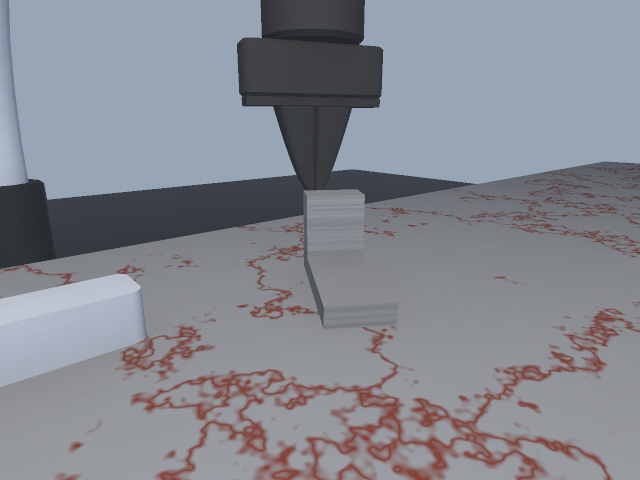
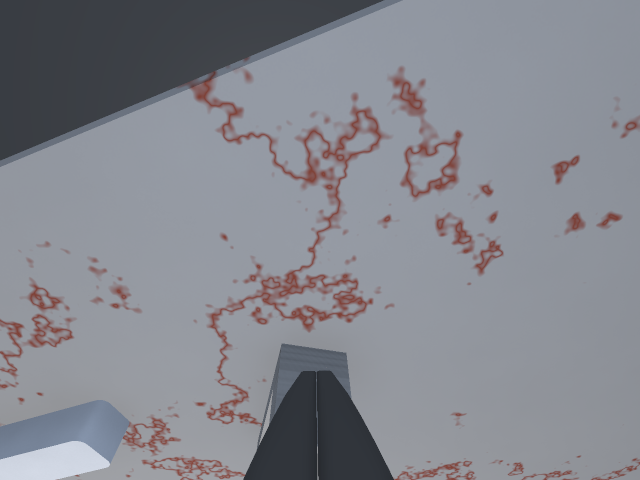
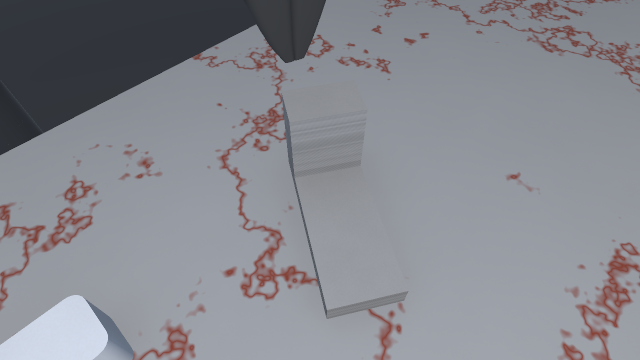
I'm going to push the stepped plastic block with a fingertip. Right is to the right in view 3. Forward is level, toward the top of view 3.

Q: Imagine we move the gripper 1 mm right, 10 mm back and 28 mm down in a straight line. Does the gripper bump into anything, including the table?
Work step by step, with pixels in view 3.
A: Path of the gripper's tip: [291, 56] to [295, 109]
Height above the table: 46 mm to 18 mm
Nothing is in the way.
Answer: No.
